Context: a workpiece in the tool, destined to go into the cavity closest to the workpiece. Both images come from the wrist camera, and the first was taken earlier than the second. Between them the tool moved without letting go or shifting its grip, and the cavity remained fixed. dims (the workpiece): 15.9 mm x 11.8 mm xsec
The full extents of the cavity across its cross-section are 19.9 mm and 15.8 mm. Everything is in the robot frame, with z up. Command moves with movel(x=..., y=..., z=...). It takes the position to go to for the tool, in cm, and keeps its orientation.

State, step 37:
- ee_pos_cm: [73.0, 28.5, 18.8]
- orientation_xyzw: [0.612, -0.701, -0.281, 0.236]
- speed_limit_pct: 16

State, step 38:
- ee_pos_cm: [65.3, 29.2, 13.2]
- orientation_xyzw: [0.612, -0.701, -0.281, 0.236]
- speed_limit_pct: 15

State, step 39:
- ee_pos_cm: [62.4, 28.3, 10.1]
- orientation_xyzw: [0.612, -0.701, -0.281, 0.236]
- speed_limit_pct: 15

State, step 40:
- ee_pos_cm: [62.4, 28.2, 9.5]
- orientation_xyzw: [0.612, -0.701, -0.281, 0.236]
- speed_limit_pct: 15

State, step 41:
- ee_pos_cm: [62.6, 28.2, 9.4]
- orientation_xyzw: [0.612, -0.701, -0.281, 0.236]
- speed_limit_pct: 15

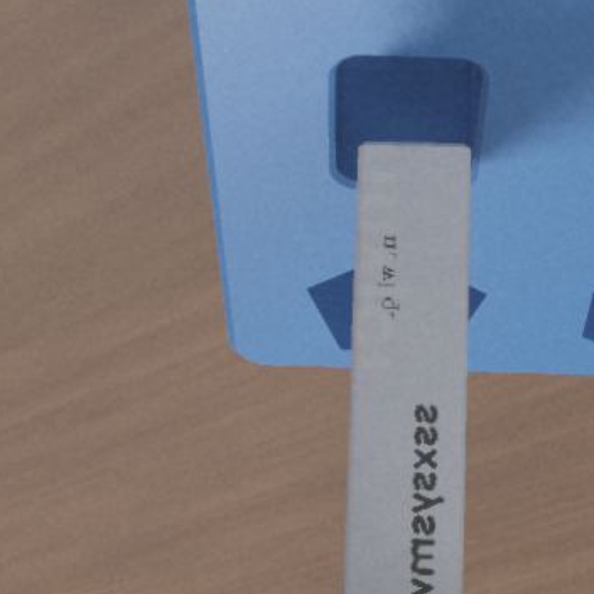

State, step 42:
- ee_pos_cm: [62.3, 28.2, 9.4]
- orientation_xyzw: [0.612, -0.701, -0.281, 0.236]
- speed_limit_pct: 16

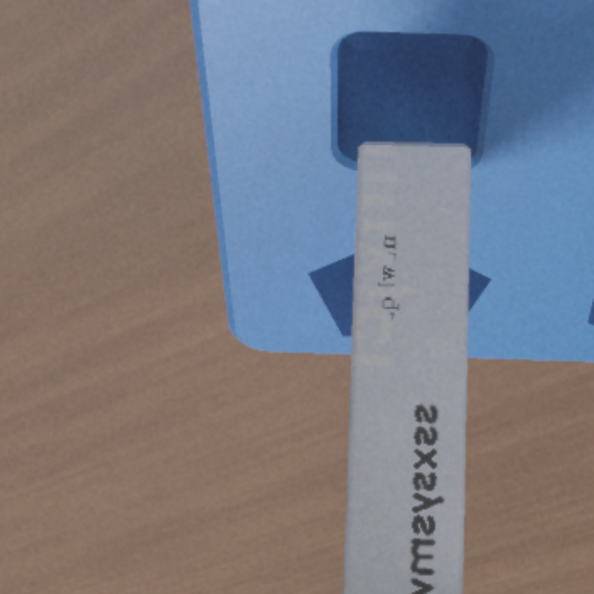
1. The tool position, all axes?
[62.3, 28.2, 9.4]
